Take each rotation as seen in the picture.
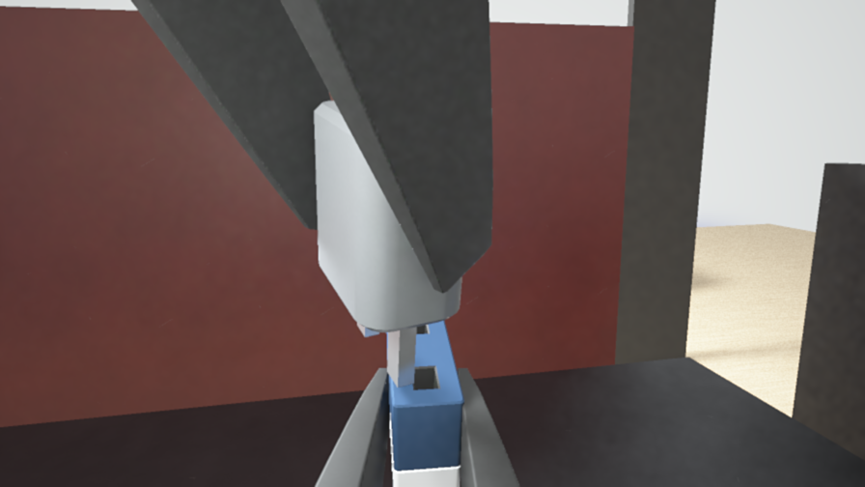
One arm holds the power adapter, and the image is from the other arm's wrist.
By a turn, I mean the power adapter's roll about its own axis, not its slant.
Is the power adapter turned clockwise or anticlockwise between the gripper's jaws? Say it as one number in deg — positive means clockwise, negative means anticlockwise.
+20
